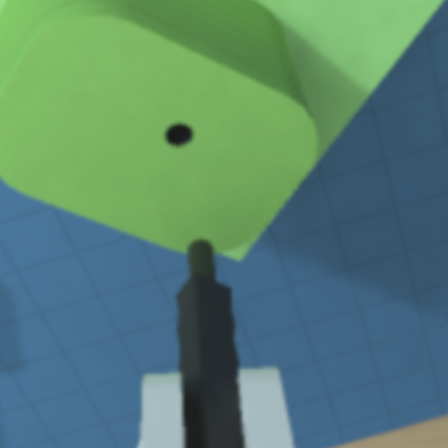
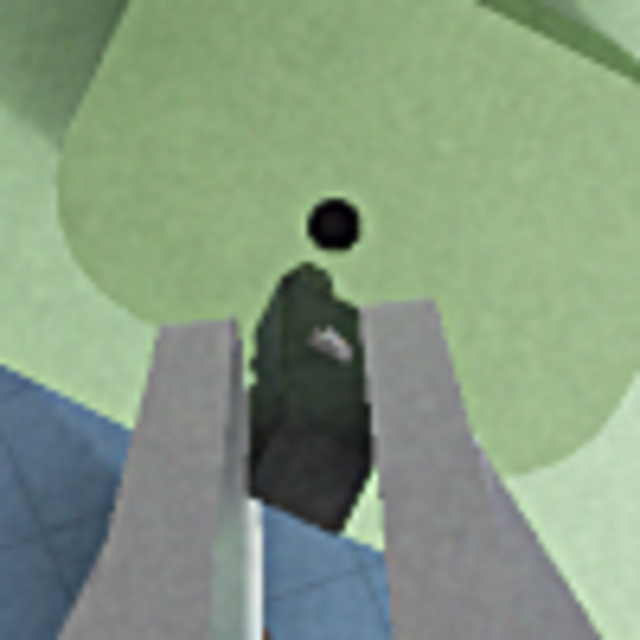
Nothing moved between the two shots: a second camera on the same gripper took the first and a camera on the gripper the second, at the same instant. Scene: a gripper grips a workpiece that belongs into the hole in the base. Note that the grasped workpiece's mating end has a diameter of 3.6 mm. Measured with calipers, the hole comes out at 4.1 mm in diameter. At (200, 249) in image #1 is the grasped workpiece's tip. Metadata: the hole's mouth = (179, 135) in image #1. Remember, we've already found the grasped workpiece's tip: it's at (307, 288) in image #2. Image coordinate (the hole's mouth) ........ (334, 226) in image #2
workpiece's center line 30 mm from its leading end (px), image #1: (212, 421)
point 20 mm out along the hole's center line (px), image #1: (192, 219)
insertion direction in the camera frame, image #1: [-0.15, -0.63, 0.76]
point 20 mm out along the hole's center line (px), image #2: (321, 284)
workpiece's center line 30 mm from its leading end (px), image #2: (310, 433)
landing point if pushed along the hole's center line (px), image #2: (325, 215)
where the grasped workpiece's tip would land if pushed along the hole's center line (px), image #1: (183, 139)

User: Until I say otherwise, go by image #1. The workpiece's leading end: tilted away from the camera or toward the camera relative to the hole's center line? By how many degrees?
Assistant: away, 2 degrees

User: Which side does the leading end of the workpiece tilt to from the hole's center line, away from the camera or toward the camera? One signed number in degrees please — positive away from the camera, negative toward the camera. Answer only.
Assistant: 2

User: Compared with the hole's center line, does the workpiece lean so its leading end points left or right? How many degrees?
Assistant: right, 3 degrees

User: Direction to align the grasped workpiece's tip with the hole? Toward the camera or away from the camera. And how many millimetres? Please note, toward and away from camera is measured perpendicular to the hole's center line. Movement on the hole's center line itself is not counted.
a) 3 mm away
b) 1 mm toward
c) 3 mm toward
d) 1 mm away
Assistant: b

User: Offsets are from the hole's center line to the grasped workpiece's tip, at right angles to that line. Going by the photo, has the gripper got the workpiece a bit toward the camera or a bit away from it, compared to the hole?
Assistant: A bit away from the camera, 1 mm.
